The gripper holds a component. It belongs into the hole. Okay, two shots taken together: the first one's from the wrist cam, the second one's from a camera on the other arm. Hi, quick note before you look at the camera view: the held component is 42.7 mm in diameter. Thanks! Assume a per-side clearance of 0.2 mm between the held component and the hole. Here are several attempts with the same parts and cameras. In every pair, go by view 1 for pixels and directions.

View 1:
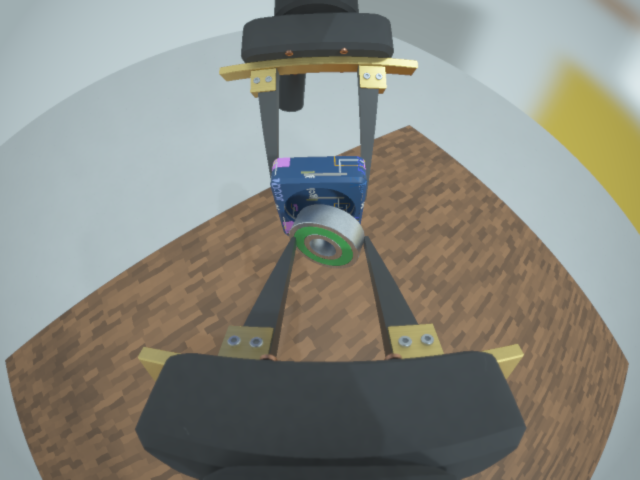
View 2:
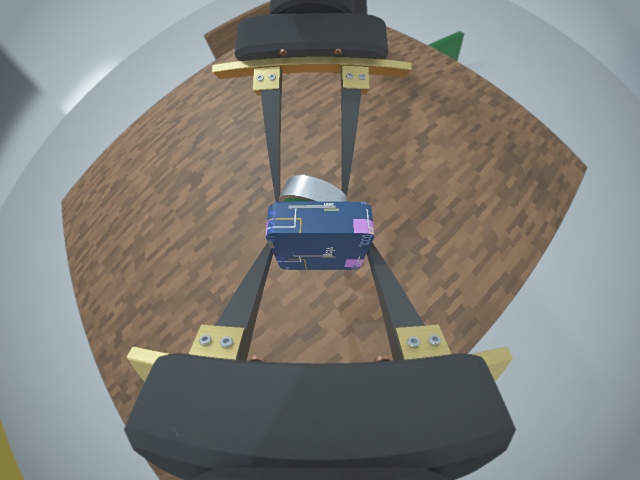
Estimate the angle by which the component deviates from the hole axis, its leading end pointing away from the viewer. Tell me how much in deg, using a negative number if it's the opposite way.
7

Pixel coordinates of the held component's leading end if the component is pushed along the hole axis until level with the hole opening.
(330, 215)

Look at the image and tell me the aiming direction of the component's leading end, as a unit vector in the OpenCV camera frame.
[0.34, -0.77, 0.54]

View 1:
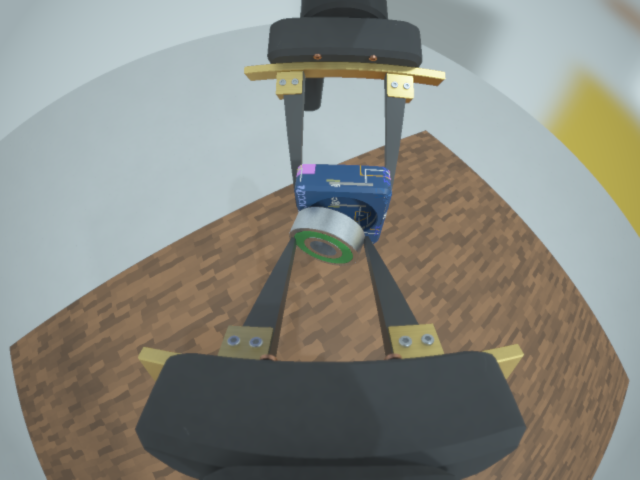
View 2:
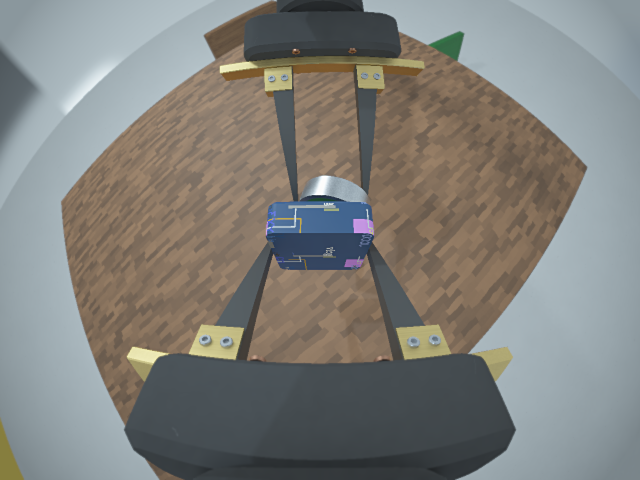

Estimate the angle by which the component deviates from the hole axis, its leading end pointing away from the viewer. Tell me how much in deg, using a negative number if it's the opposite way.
-1

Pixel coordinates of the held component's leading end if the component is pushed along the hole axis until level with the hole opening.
(330, 219)

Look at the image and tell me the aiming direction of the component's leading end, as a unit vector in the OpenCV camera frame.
[0.33, -0.84, 0.43]
